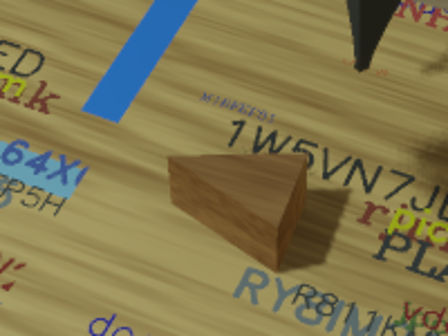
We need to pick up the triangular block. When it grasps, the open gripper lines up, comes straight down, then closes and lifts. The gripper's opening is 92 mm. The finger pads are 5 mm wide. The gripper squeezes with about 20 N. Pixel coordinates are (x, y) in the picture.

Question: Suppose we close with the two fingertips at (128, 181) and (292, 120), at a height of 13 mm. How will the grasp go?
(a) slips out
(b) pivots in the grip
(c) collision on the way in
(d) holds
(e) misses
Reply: e
